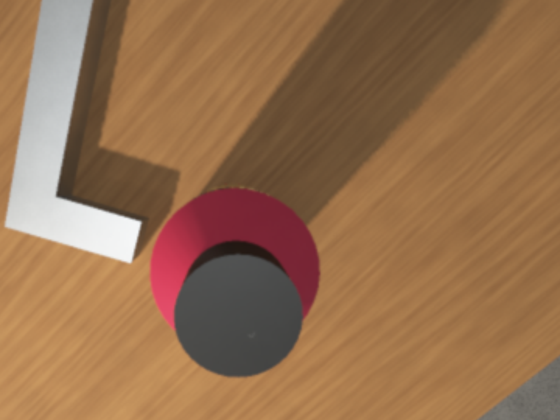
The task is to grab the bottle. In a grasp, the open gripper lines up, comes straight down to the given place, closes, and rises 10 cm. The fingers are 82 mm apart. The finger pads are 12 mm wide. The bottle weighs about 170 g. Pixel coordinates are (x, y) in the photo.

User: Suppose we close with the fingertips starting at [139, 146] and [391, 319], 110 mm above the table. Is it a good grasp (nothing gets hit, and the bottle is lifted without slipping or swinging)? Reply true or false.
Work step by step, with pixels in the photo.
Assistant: Way in: clear.
The fingers overlap it by 25 mm from their tips.
They meet a corner or a slope.
That's too steep for friction to hold.
Answer: false
